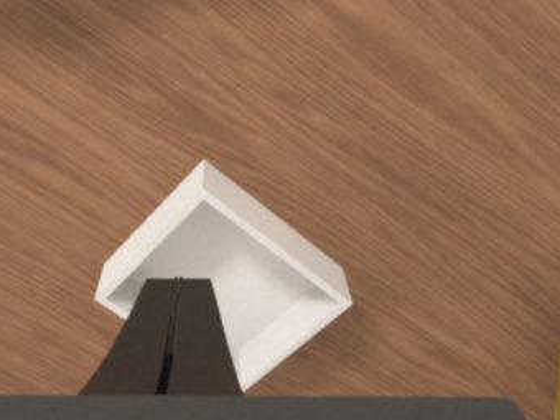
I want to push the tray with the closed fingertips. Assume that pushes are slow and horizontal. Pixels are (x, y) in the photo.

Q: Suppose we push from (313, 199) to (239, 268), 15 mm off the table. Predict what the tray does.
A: It slides along with almost no turn.
